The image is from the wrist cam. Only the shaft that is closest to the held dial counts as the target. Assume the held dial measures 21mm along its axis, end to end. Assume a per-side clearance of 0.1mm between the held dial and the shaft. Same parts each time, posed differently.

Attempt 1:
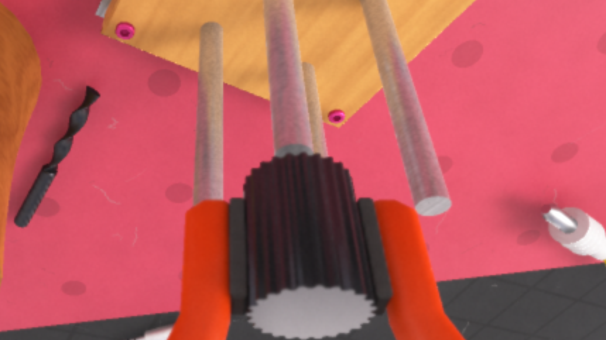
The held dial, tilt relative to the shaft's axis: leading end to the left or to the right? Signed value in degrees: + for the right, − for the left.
0
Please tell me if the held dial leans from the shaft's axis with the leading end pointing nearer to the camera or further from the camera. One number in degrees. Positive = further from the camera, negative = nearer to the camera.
0
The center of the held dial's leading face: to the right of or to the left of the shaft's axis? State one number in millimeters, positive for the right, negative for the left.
0.0
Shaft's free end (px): [294, 156]

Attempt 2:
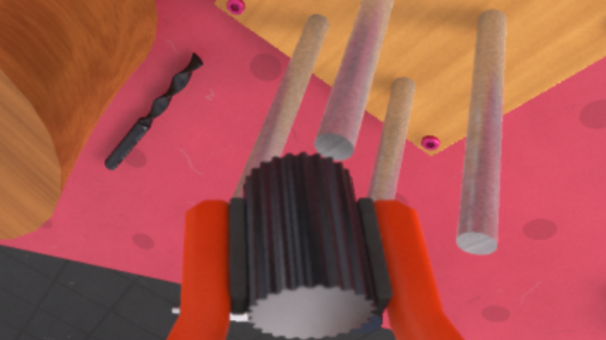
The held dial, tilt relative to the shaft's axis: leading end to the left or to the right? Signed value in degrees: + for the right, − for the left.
-20
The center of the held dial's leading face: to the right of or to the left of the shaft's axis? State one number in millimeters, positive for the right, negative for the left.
-3.7
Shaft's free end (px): [333, 147]

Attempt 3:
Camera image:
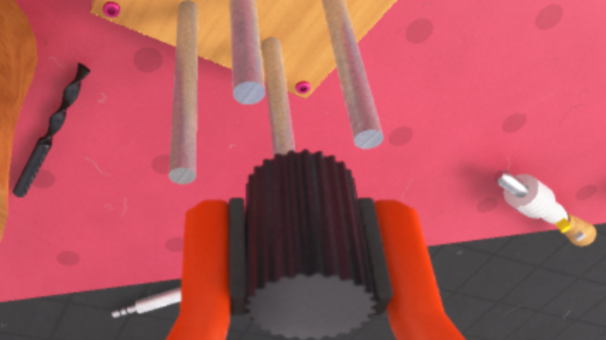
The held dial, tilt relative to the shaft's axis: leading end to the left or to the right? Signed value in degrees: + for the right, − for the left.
+3
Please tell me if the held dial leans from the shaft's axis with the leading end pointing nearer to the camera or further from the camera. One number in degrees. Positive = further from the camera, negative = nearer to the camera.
+5
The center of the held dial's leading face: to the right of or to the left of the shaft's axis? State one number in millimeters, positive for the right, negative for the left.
+7.3
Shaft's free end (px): [249, 93]

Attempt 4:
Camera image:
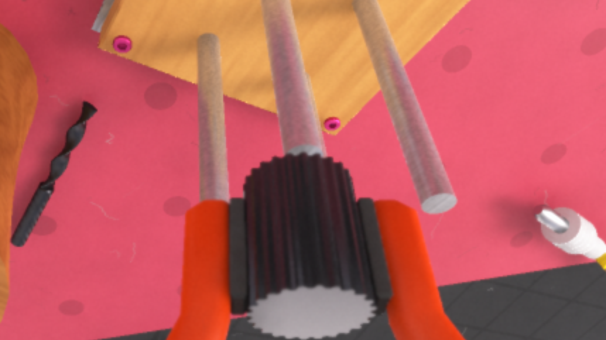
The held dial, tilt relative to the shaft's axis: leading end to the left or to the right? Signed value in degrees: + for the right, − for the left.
+3
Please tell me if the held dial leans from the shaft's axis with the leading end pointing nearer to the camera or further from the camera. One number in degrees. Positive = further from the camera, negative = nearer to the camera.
-1
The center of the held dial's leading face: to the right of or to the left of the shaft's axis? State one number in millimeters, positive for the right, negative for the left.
-1.9
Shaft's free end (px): [303, 157]

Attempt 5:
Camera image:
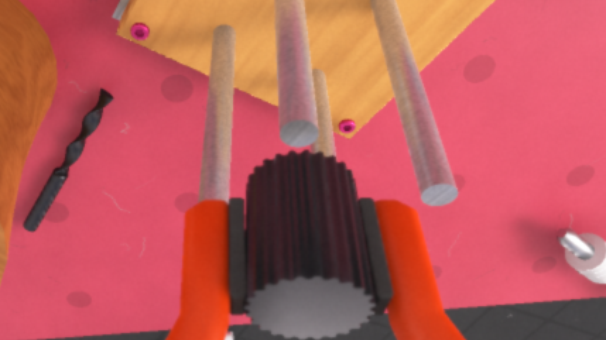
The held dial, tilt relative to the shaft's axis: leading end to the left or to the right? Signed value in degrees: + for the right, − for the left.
0
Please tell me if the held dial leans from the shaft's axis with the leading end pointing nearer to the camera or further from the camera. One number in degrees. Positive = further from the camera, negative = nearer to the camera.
0
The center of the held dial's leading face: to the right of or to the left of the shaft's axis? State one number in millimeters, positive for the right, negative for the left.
-0.5
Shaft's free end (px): [299, 133]

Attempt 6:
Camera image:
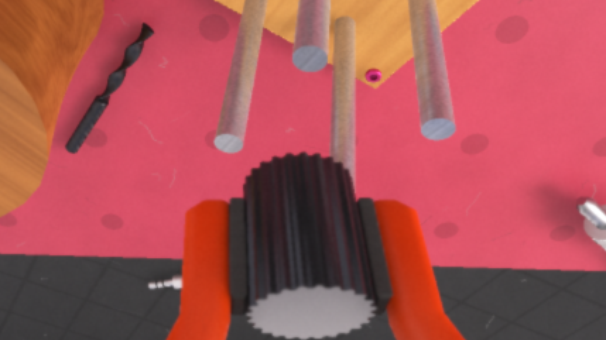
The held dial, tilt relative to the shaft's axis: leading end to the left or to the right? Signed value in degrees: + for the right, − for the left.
-9
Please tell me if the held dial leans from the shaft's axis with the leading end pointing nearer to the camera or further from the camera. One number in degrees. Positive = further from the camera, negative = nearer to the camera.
0
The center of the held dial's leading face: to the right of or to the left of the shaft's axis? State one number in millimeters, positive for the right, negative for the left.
-0.4
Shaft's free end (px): [309, 59]

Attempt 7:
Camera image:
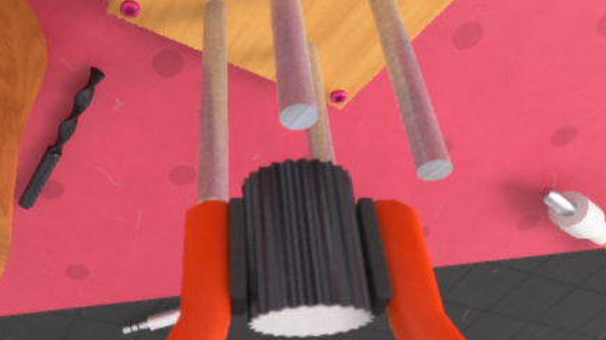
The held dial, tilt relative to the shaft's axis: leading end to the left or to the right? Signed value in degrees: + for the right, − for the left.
0
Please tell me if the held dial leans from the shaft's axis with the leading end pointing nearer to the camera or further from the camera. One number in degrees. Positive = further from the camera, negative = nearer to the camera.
-9
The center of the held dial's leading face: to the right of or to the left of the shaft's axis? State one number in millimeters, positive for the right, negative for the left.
-1.7
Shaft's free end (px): [298, 117]

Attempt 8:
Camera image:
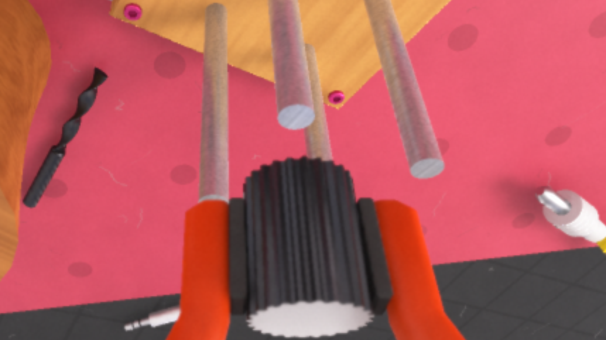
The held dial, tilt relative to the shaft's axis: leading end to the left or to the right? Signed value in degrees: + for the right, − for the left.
+1
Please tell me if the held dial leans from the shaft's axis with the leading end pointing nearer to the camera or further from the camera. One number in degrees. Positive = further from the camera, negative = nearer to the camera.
-7
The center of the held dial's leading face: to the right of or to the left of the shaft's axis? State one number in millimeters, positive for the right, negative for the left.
-1.1
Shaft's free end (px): [296, 117]
